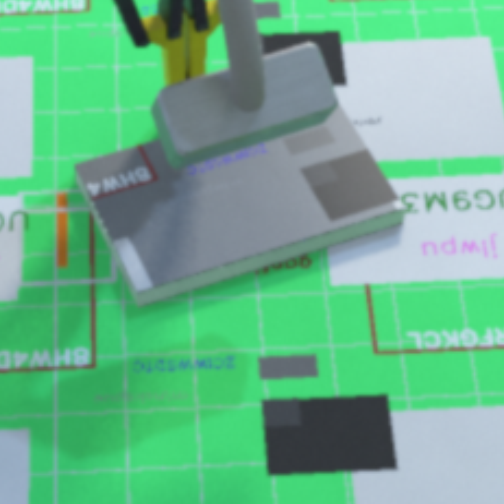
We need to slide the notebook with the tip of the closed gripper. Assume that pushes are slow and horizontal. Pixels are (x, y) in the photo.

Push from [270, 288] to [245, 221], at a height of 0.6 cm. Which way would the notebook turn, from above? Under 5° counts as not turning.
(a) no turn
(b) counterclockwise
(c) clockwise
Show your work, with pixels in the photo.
In the photo, it goes mostly up.
The center of mass is at [237, 193].
The push's line passes through the center of mass.
Pushing up, through the center of mass, slides it with almost no turn.
Answer: a
